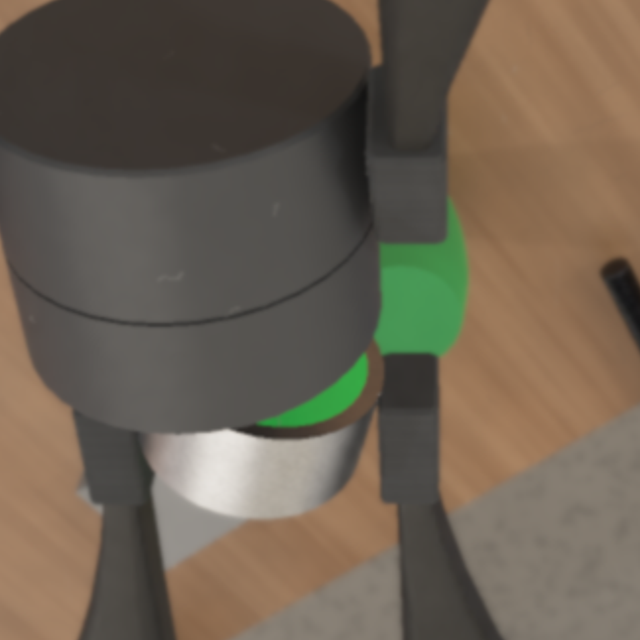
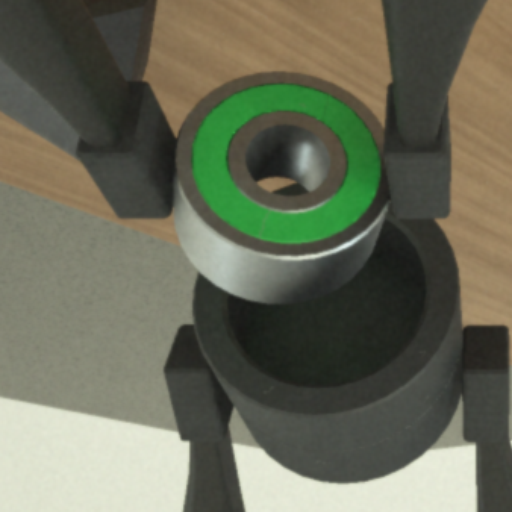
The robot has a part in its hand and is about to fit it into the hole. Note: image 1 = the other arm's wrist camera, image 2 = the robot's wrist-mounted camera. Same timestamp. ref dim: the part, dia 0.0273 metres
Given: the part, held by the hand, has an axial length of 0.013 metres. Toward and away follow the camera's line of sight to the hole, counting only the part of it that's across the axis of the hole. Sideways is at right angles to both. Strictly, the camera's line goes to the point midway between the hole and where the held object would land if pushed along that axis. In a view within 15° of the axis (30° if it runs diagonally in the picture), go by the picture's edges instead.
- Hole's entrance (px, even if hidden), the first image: (207, 309)
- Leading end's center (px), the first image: (270, 353)
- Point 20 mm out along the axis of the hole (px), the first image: (225, 439)
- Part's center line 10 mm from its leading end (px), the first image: (255, 413)
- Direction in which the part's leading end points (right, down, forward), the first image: [0.26, -0.80, -0.55]
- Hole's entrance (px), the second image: (326, 288)
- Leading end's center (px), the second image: (279, 210)
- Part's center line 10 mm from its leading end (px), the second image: (285, 173)
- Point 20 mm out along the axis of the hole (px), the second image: (304, 217)
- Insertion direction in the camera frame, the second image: [0.01, 0.52, 0.85]
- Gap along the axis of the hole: 0.0118 m
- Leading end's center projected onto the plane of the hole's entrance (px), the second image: (293, 252)
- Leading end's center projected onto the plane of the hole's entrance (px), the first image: (262, 275)
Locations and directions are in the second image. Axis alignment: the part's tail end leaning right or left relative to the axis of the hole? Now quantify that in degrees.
13.4 degrees right
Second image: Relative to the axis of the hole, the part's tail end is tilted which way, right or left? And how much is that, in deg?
13.4 degrees right
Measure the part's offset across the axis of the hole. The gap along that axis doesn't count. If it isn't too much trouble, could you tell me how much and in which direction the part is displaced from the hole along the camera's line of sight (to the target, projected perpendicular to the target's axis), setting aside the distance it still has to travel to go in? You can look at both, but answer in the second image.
7.3 mm away from the camera
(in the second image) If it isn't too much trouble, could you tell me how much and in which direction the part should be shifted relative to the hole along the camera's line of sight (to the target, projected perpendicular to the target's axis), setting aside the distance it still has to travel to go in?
7.3 mm toward the camera
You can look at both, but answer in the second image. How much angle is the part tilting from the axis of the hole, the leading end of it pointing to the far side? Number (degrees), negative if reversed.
6.2
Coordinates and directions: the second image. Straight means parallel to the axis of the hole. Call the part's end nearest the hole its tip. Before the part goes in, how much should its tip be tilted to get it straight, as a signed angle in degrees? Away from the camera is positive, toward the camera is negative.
-6.2°
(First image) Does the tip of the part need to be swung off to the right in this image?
No.
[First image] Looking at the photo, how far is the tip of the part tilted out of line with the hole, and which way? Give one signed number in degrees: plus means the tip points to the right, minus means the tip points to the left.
14.6°
